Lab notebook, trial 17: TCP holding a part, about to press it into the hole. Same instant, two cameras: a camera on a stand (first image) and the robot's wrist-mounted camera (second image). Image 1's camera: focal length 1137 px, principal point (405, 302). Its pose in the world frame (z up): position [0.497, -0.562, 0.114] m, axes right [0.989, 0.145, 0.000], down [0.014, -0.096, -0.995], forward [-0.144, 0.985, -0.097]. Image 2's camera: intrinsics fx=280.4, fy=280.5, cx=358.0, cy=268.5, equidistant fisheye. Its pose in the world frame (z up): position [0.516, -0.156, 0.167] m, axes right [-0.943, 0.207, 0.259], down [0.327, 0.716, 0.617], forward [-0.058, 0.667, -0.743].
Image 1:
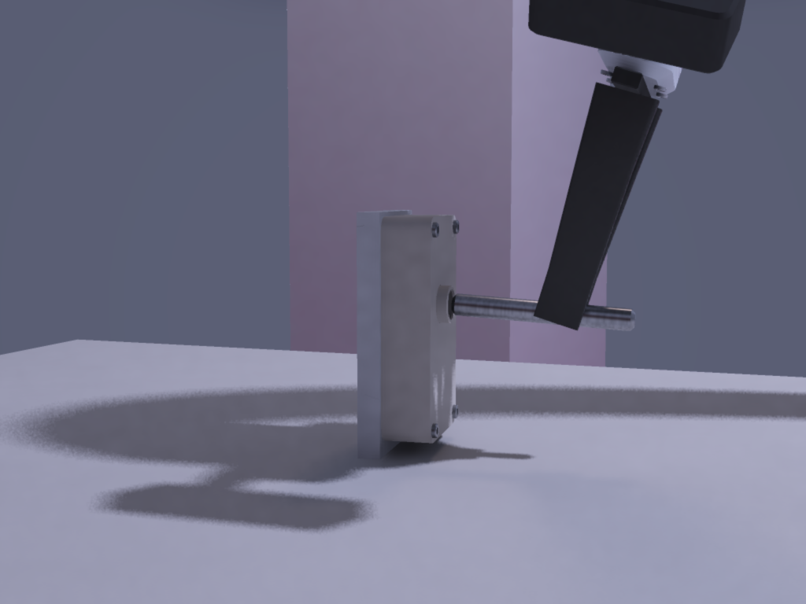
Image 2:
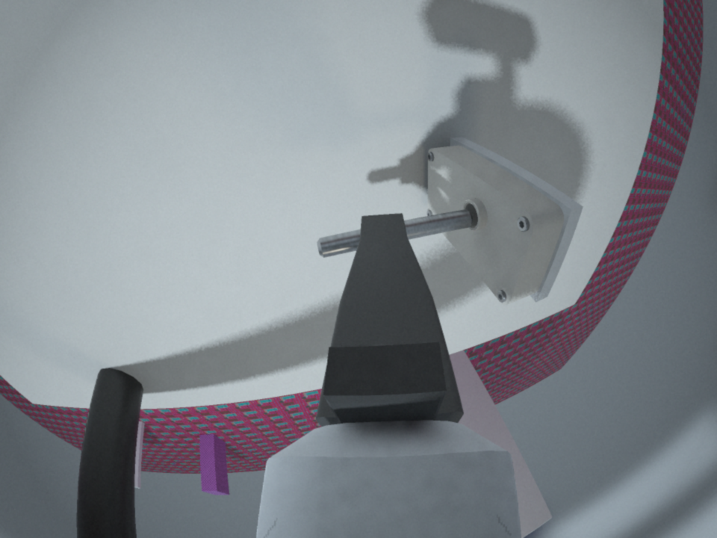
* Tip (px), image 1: (452, 304)
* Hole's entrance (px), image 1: (451, 304)
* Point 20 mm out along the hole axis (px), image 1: (497, 305)
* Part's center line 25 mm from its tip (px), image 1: (509, 309)
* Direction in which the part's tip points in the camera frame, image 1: [-0.97, -0.09, 0.23]
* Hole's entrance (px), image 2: (470, 215)
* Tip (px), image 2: (469, 217)
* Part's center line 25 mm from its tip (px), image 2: (425, 226)
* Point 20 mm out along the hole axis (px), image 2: (436, 223)
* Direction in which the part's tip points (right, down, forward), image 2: [0.97, -0.22, 0.07]
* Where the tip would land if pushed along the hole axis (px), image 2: (470, 217)
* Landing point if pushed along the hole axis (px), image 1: (452, 304)
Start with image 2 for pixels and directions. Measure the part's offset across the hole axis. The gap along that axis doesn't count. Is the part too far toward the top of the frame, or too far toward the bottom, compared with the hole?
Too far toward the bottom
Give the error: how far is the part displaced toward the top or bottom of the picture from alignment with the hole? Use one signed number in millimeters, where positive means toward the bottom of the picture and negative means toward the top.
+1.2 mm
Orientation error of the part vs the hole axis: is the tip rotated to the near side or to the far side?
Near side
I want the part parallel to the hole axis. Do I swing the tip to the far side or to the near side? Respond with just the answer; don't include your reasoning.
Far side
